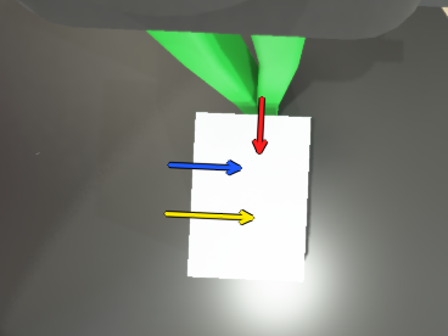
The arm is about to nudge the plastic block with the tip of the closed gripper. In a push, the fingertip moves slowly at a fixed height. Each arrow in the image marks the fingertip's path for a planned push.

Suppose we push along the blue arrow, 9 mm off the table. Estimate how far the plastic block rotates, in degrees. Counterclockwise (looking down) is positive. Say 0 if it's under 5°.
-19
